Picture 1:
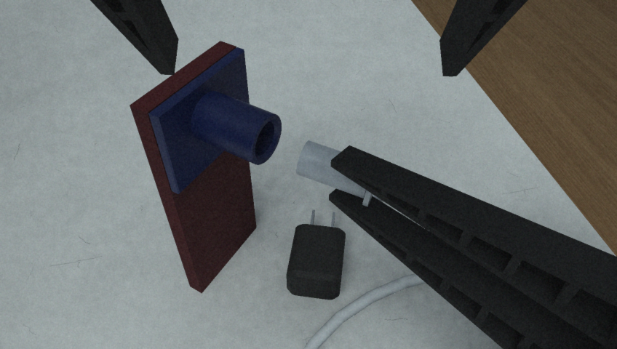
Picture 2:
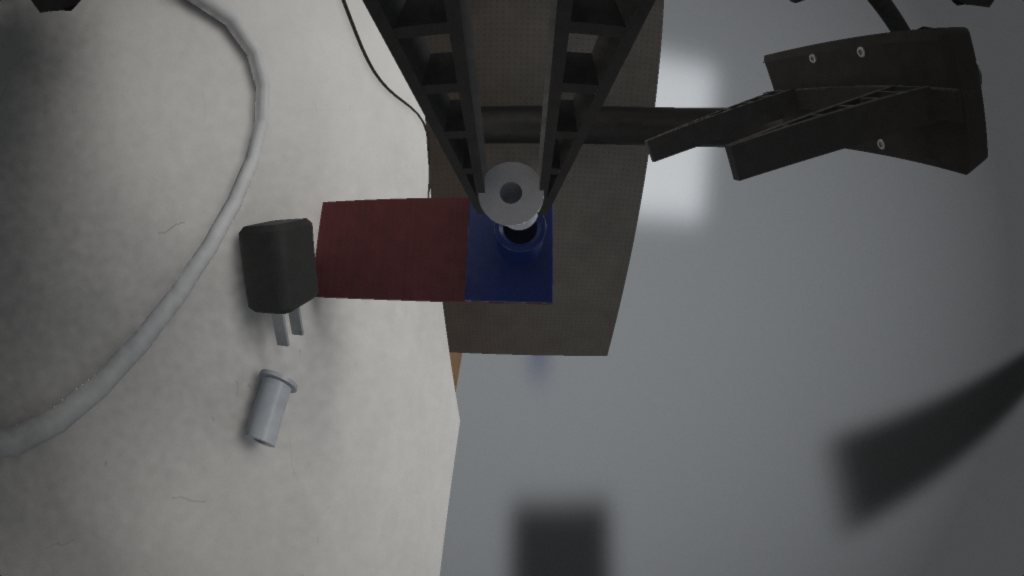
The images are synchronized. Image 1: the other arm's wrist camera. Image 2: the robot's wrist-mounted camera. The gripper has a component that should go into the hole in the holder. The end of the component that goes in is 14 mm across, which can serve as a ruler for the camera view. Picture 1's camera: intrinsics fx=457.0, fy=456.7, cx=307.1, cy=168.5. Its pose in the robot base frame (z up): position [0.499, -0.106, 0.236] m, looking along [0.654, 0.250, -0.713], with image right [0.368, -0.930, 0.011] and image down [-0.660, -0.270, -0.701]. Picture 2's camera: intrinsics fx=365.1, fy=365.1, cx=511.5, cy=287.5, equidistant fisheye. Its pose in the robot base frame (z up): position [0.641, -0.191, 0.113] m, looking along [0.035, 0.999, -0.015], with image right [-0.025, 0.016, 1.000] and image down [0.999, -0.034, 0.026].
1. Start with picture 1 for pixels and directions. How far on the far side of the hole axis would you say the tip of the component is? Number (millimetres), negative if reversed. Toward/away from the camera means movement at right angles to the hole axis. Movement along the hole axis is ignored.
-0.1
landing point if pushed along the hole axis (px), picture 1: x=266, y=142
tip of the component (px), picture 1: x=303, y=157
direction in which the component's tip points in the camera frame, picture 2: [0.10, -0.03, 0.99]
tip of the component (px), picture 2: x=519, y=211
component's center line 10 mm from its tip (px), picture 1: x=327, y=165
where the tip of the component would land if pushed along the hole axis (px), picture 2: x=518, y=224
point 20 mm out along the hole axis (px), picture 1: x=310, y=158
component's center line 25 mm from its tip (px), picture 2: x=512, y=196
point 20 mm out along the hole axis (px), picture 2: x=520, y=210
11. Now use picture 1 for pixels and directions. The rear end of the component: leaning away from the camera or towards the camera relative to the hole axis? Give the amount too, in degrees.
away, 9°
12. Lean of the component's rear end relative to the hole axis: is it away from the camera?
yes
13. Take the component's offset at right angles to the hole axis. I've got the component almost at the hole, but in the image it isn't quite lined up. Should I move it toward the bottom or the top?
top
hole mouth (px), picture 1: x=267, y=140
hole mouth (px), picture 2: x=520, y=226
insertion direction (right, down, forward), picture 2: [0.01, 0.12, 0.99]
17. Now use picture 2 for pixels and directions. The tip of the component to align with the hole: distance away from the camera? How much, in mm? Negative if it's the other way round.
-0.7
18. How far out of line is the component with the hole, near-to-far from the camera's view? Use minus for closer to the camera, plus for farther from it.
+0.7 mm
